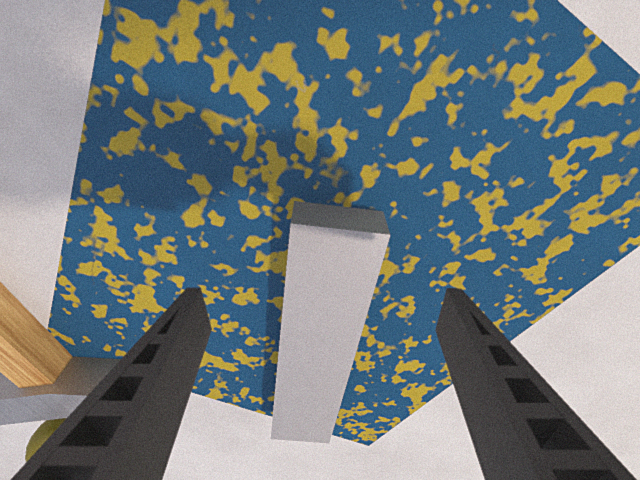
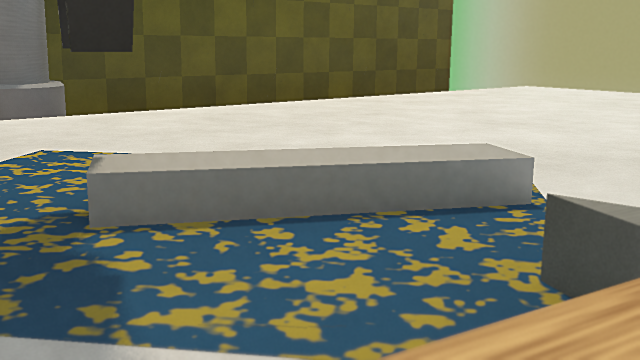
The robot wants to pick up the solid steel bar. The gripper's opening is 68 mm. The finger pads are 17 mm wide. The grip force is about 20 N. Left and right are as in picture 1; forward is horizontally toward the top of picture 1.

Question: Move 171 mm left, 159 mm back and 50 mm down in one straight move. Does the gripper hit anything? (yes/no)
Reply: yes

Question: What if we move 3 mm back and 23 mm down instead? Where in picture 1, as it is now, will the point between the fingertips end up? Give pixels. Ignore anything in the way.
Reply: [323, 267]

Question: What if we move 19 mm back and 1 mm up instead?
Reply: [322, 353]

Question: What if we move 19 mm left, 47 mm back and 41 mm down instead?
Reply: [281, 316]

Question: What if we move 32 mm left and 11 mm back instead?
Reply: [219, 335]

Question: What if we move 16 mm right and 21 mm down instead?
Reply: [371, 265]

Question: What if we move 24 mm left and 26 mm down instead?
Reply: [254, 255]

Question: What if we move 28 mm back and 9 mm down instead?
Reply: [322, 347]

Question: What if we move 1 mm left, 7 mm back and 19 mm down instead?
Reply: [320, 283]
